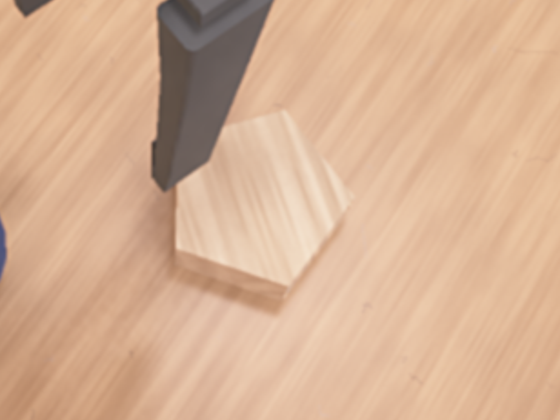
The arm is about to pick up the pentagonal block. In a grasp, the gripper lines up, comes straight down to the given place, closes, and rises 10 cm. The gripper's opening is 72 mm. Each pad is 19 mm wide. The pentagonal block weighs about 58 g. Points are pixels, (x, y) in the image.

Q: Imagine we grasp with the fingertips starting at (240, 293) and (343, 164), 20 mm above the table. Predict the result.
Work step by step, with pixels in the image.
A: Way in: clear.
The fingers overlap it by 5 mm from their tips.
Width at the pads: 61 mm
Once gripped, the pads press on it about 20° from head-on.
Weight: about 58 g
Center of mass: (253, 204), 20 mm horizontally from the middle of where it's gripped
The pads can hold that.
Answer: It's held firmly, and lifts cleanly.
